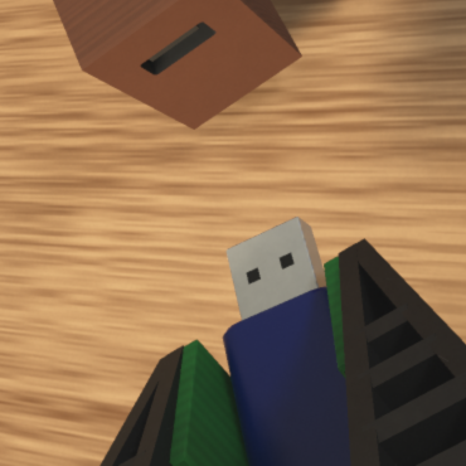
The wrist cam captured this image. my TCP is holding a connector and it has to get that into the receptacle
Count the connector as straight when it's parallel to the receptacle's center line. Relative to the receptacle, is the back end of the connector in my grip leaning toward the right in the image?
No
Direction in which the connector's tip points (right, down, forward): [-0.22, -0.79, 0.57]
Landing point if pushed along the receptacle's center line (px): (177, 49)
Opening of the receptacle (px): (178, 49)
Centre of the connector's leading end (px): (268, 237)
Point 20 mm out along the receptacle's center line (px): (227, 150)
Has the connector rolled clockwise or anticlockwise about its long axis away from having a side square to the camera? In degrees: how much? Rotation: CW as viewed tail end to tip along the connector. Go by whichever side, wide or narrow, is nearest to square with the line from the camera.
Anticlockwise, 21°
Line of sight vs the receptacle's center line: 57°
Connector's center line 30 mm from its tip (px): (323, 451)
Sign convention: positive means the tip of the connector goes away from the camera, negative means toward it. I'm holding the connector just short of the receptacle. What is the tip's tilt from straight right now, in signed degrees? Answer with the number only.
9
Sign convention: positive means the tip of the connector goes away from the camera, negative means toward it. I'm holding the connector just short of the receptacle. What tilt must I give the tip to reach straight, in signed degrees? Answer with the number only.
-9
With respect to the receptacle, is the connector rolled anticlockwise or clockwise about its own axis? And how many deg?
0°
